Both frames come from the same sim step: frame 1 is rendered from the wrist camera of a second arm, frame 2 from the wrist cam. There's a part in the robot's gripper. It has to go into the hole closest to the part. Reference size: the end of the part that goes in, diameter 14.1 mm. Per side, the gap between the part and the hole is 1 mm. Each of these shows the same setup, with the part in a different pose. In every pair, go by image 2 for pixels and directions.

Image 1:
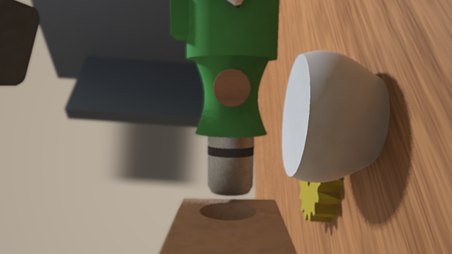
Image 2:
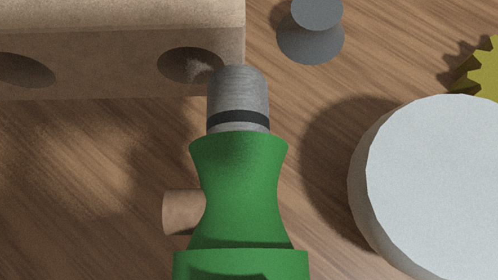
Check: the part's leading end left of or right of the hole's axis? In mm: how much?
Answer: right, 10.9 mm
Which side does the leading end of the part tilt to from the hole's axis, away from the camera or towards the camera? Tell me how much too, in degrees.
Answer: 0 degrees
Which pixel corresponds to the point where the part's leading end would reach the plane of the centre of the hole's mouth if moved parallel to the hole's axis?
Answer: (236, 67)

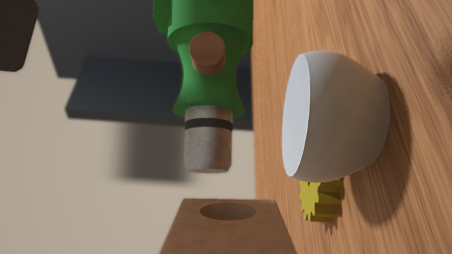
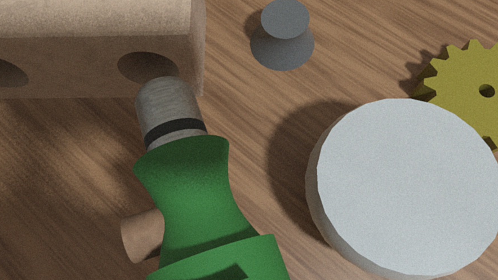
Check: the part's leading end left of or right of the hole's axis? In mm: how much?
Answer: right, 3.8 mm
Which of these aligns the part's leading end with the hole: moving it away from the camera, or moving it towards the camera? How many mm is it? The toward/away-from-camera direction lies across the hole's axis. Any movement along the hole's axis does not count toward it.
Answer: away, 7.5 mm
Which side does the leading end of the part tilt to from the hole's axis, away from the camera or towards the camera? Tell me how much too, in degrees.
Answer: away, 5 degrees
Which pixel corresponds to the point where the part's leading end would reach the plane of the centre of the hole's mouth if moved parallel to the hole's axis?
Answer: (165, 55)

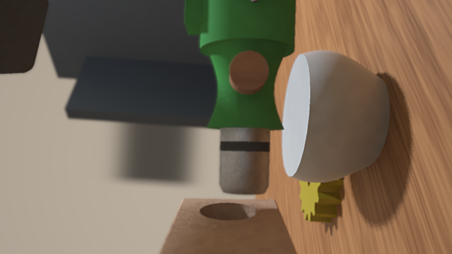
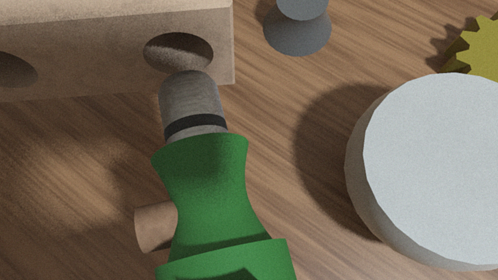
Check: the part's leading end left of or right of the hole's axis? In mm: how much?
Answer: right, 1.6 mm
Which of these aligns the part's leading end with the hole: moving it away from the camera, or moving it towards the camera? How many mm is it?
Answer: towards, 4.2 mm
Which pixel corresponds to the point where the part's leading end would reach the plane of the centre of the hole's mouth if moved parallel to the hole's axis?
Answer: (185, 66)

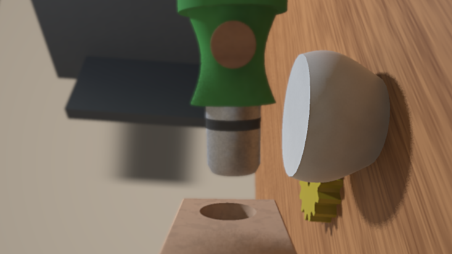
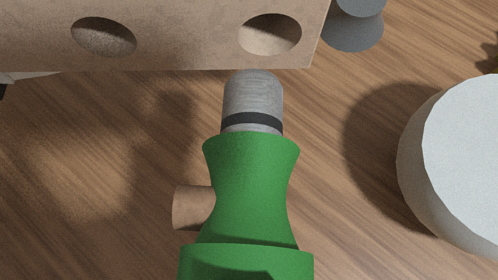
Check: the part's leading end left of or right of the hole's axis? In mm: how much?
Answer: left, 4.2 mm
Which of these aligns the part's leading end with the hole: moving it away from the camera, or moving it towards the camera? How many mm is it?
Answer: towards, 1.1 mm
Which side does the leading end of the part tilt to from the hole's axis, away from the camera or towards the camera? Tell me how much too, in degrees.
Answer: away, 2 degrees
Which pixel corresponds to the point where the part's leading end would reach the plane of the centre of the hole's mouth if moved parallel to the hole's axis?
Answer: (252, 40)

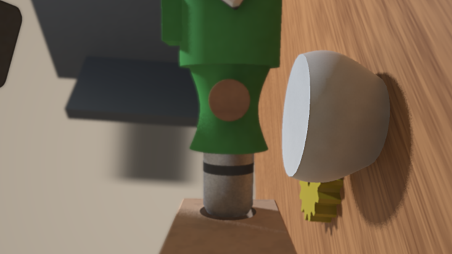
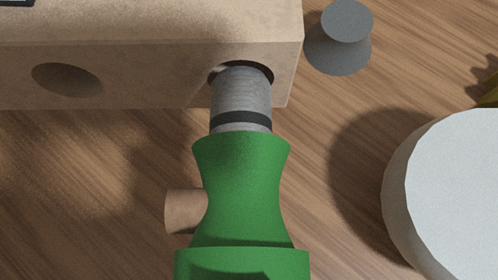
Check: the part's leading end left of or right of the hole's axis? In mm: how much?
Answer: 0.0 mm
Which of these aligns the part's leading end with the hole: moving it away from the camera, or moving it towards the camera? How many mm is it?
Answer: 0.0 mm
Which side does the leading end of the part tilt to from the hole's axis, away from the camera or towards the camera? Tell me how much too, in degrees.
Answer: 0 degrees
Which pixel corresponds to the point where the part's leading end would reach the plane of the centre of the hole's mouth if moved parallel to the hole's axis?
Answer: (240, 79)
